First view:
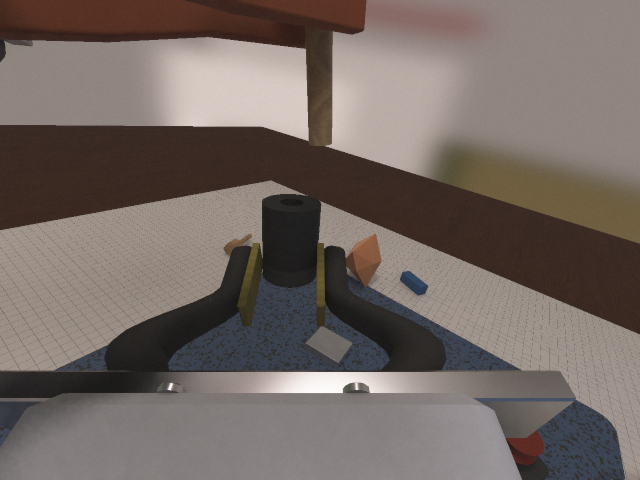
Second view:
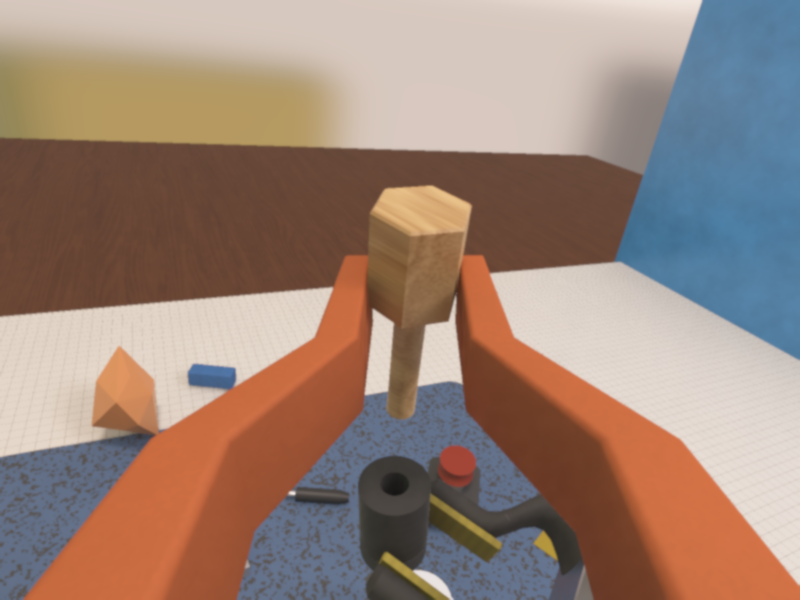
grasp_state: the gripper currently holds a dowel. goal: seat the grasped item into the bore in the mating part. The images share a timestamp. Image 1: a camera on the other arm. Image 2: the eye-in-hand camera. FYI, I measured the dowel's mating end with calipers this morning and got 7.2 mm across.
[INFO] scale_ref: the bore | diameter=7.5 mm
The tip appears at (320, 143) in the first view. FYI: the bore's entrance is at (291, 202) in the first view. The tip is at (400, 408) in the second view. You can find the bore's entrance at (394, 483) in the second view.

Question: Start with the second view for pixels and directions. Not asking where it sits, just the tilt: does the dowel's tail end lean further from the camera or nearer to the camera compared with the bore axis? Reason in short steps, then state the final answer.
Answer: If it were straight, the dowel would be seen about 47° from end-on
It's seen about 40° from end-on
Its tail end leans 47 - 40 = 7° nearer to the camera, so its tip points further from the camera
So: nearer
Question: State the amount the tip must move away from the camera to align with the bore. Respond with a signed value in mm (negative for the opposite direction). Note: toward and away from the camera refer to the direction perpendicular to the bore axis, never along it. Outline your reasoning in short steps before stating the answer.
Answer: The second view: tip at (400, 408), bore at (394, 483)
The first view: tip at (320, 143), bore at (291, 202)
Let g be the gap along the axis, d the offset away from the second view's camera, and s the offset to the right in the second view
s ≈ 1.0 mm
In the second view it looks 18.2 mm out along the axis: 0.63 g + 0.77 d = 18.2
In the first view it looks 18.3 mm out along the axis: 0.95 g + 0.13 d - 0.27 s = 18.3
Solving: g = 18.4 mm, d = 8.6 mm
So: -8.6
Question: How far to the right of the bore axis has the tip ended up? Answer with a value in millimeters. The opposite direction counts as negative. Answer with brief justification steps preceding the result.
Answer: Tip at (400, 408), bore at (394, 483)
Gap along the axis ≈ 18.4 mm
Pushed straight in, it lands at (399, 458)
Its miss has a component of 3.8 px to the right
Scale that way ≈ 3.75 px/mm
Offset = 3.8 / 3.75 = 1.0 mm
So: +1.0
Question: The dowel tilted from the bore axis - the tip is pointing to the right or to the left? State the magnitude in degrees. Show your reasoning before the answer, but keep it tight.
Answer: Tip at (400, 408)
50 mm back along its center line: (418, 241)
If it were straight, that would be at (405, 226)
The difference has a component of 12.8 px to the right
At about 5.01 px/mm, that's 12.8 / 5.01 = 2.6 mm
Its tail end leans asin(2.6 / 50) = 3° that way, so its tip points to the left
So: 3 degrees left
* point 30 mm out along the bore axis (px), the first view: (295, 99)
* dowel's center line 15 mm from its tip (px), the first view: (319, 88)
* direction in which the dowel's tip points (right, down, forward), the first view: [0.01, 0.86, 0.51]
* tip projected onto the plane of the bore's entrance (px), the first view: (316, 200)
